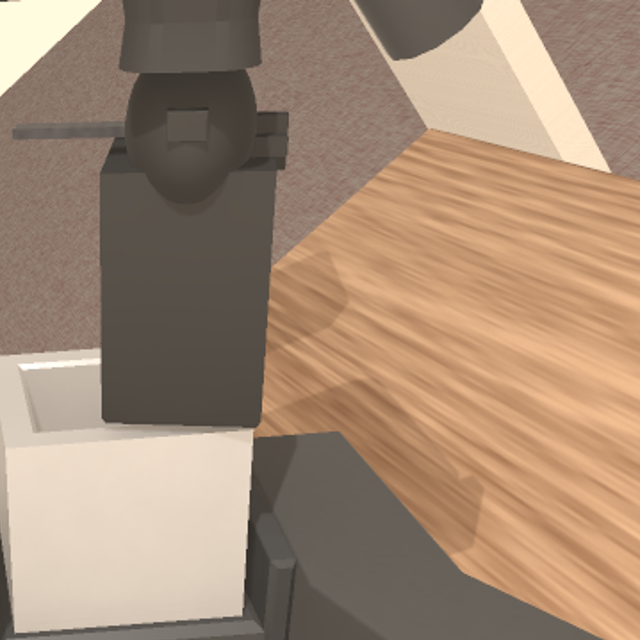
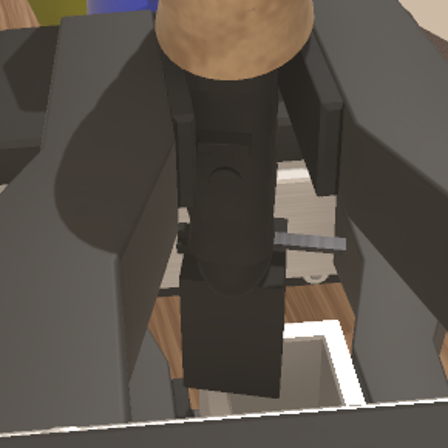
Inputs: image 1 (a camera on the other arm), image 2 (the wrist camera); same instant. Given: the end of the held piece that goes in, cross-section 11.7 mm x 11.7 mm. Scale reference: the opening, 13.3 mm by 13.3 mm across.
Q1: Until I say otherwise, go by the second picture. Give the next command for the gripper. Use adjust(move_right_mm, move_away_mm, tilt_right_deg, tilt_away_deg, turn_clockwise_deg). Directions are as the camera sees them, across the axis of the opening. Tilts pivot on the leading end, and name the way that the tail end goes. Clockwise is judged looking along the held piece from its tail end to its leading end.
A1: adjust(5.8, -2.8, 0, 0, -14)

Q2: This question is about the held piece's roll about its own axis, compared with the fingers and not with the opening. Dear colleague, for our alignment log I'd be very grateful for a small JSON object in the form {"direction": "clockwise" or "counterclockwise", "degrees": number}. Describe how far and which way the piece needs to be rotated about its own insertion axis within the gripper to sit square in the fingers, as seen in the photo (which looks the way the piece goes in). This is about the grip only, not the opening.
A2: {"direction": "counterclockwise", "degrees": 14}

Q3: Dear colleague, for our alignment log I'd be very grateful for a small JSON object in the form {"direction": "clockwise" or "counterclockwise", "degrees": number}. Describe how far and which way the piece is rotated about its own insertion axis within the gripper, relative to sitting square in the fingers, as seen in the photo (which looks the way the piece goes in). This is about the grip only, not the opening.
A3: {"direction": "clockwise", "degrees": 14}
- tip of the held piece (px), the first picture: [182, 395]
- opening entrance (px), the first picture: [110, 390]
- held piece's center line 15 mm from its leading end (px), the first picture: [188, 206]
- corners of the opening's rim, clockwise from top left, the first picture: [22, 365], [173, 354], [209, 417], [37, 430]
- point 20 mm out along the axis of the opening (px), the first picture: [109, 141]
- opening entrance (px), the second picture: [281, 383]
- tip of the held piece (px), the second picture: [235, 357]
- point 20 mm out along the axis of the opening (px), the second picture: [285, 265]
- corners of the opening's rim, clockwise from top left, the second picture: [220, 345], [322, 337], [348, 424], [236, 433]
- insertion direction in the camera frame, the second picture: [0.08, 0.85, 0.52]
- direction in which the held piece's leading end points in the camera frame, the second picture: [0.08, 0.85, 0.52]
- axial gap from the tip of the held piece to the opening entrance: 0.8 mm
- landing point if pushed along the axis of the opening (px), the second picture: [235, 361]
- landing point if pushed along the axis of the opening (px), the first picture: [182, 404]
